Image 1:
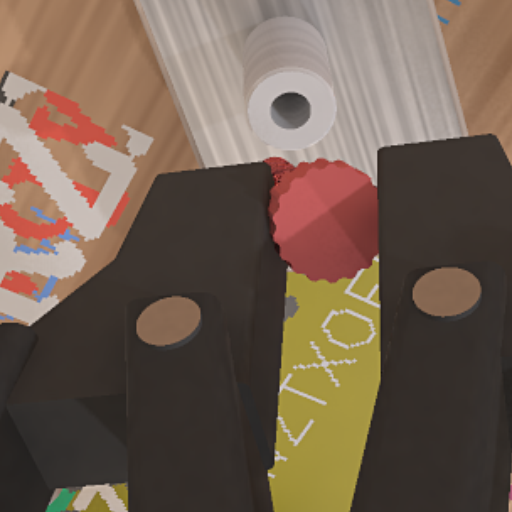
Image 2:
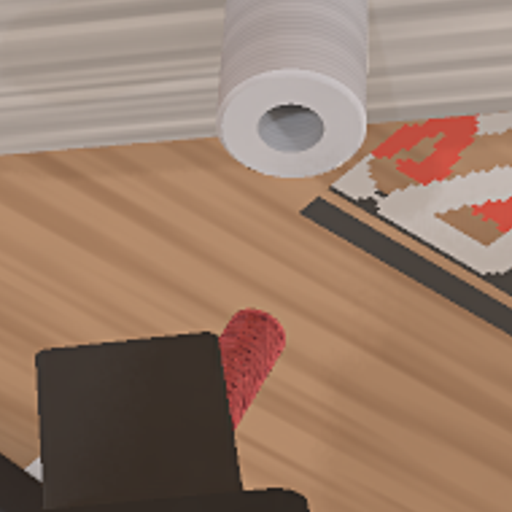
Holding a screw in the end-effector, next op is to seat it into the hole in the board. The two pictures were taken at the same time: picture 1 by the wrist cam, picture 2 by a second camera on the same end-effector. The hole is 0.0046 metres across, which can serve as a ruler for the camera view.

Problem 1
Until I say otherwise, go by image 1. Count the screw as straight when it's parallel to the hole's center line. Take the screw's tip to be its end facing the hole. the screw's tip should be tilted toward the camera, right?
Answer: yes

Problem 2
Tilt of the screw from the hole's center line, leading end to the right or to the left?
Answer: left

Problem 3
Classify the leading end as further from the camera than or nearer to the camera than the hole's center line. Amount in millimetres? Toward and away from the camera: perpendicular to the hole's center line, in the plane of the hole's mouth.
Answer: nearer, 1.4 mm

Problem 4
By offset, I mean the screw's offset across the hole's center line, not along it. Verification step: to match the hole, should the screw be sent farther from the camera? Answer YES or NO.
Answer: YES

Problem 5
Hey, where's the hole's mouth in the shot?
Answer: x=290, y=110

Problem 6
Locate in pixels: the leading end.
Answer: x=273, y=175

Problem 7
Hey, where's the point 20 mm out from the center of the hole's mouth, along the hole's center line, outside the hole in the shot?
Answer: x=300, y=199

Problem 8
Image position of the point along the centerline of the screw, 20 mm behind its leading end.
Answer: x=318, y=213

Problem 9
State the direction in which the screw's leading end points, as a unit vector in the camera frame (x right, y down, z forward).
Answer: [-0.22, -0.17, 0.96]

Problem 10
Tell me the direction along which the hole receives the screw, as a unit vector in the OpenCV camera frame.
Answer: [-0.07, -0.49, 0.87]

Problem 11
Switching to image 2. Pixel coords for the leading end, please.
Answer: x=258, y=332

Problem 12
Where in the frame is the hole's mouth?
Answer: x=290, y=128

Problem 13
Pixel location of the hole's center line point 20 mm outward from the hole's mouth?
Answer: x=281, y=341

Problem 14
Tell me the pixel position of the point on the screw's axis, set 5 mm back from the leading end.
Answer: x=231, y=375

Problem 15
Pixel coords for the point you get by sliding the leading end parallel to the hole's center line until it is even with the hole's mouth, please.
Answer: x=267, y=151

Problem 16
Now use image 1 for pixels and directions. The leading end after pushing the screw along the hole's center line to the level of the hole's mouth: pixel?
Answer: x=268, y=101
